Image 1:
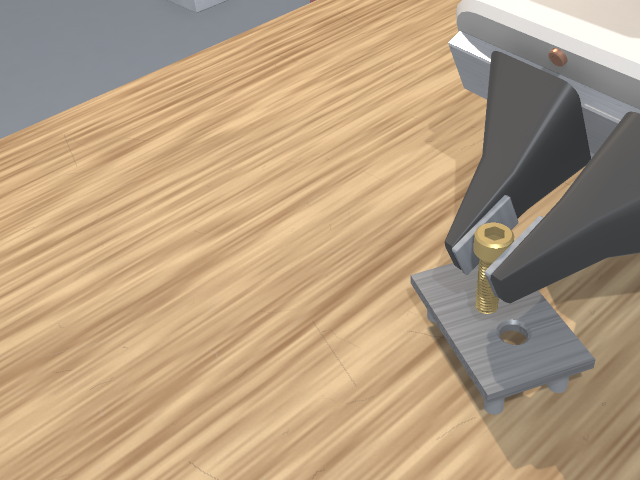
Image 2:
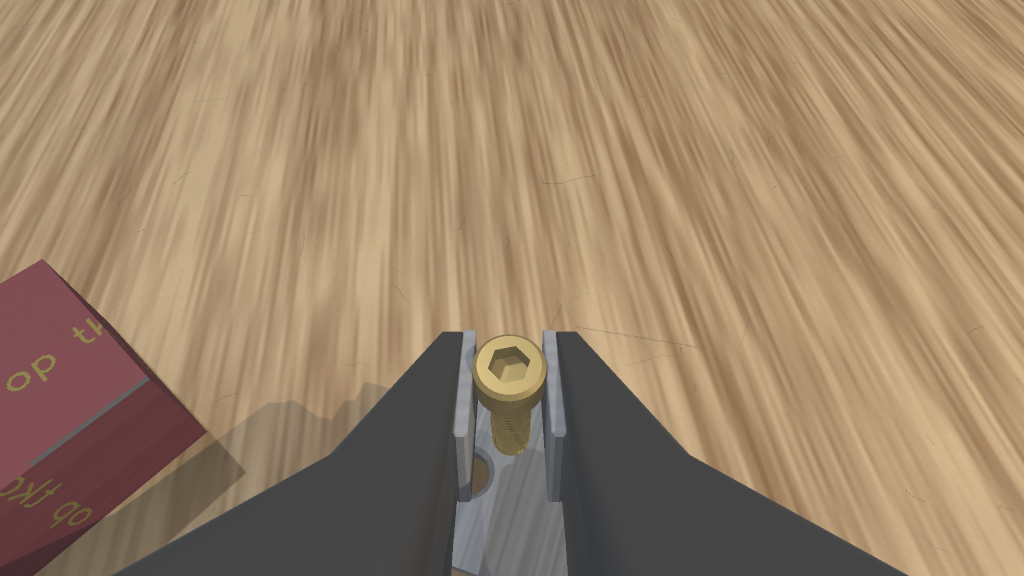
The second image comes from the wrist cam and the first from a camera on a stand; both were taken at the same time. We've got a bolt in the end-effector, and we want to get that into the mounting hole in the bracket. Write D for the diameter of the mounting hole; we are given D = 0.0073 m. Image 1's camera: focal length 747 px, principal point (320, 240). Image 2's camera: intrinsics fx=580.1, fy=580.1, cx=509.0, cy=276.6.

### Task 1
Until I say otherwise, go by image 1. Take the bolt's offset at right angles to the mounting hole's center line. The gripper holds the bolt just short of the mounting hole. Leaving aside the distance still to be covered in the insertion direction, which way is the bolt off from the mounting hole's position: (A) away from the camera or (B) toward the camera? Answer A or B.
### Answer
A

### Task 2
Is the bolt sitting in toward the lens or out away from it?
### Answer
out

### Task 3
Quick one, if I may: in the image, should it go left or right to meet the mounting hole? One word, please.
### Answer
right

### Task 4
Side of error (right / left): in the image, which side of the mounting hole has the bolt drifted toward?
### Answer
Left
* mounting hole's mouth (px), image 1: (513, 332)
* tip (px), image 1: (486, 306)
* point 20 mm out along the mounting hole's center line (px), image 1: (520, 276)
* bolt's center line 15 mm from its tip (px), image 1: (491, 264)
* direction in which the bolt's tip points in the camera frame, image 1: [0.07, 0.75, 0.66]
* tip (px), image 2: (511, 438)
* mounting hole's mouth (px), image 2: (467, 471)
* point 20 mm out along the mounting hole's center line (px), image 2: (460, 425)
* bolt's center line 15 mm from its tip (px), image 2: (510, 398)
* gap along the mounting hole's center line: 0.0063 m
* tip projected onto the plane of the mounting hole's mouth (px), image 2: (510, 451)
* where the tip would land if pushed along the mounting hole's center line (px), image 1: (485, 323)
